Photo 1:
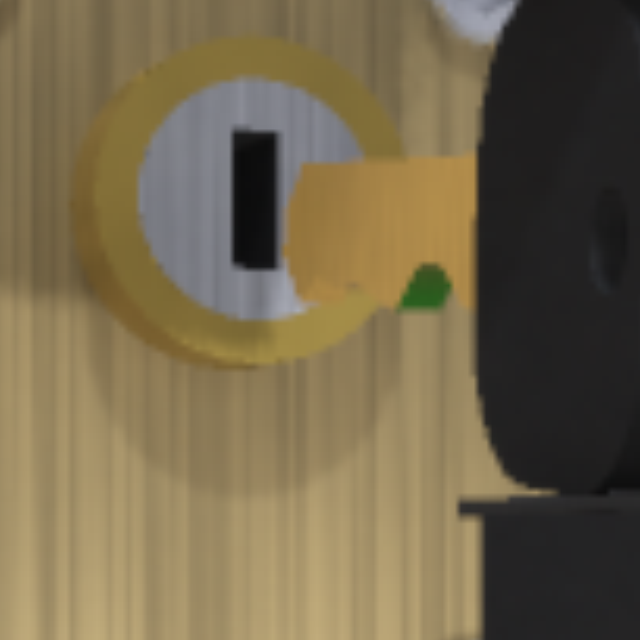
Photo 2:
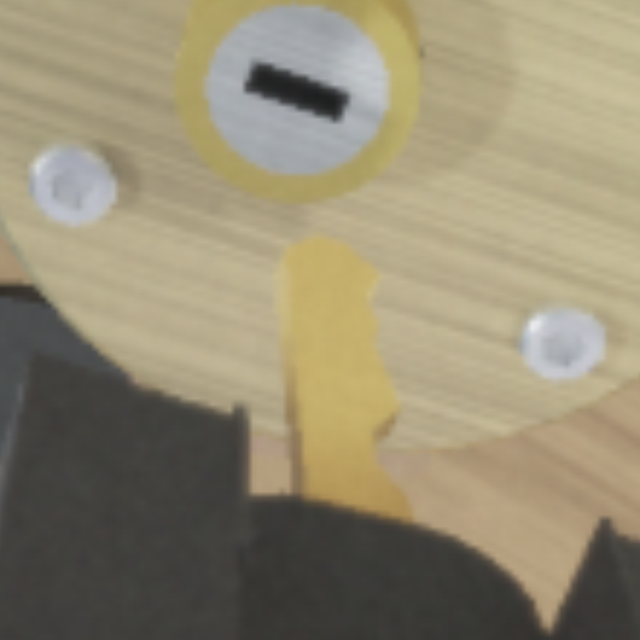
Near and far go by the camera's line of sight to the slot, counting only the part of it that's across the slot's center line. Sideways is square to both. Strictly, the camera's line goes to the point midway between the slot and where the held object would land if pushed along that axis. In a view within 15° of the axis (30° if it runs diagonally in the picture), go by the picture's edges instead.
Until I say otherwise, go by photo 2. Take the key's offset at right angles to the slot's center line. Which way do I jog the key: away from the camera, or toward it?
toward
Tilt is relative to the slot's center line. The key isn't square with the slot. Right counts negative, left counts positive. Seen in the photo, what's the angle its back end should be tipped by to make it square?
5°
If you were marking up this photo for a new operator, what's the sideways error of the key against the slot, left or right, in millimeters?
Right, 2.8 mm
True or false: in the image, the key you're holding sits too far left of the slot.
False
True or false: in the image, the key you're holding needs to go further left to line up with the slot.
True
